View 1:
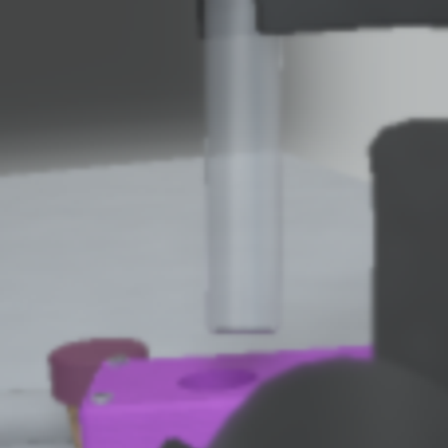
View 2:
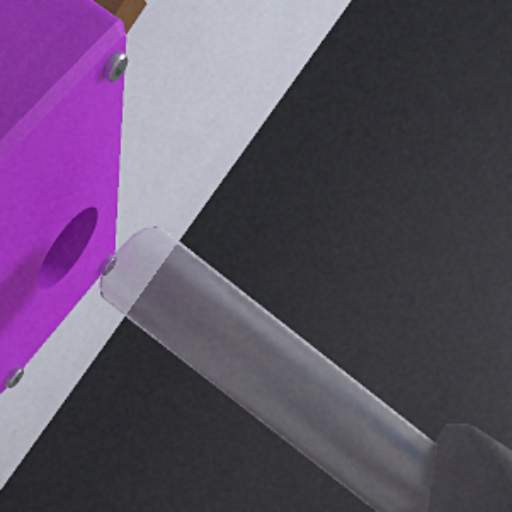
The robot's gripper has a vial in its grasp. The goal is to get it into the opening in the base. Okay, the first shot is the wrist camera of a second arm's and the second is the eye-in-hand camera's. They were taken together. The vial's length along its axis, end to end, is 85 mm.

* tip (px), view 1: (243, 331)
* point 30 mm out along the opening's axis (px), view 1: (207, 253)
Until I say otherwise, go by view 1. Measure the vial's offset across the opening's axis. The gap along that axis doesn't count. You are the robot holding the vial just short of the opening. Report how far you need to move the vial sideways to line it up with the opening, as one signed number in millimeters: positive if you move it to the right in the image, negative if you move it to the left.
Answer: -7 mm
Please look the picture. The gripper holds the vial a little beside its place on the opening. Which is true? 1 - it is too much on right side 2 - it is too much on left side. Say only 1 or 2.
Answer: 1
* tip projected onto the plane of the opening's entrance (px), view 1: (246, 380)
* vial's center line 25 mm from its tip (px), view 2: (233, 342)
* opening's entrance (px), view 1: (217, 379)
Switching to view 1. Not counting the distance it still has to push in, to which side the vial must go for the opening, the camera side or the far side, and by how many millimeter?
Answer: To the far side, 2 mm.
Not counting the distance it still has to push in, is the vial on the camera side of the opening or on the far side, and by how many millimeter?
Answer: On the camera side, 2 mm.
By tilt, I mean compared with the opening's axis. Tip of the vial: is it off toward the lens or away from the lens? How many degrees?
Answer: Toward the lens, 7.2°
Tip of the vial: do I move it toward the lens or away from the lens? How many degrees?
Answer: Away from the lens, 7.2°
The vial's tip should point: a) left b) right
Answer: b
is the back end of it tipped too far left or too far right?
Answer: right
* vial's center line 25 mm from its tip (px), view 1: (243, 222)
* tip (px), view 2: (128, 260)
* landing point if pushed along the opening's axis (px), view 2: (73, 224)
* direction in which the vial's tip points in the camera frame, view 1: [0.00, 1.00, 0.06]
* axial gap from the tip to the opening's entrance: 12 mm
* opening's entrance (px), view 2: (68, 248)
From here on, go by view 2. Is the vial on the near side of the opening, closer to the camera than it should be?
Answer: Yes
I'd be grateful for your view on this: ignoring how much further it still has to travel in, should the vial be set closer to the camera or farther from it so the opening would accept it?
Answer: farther
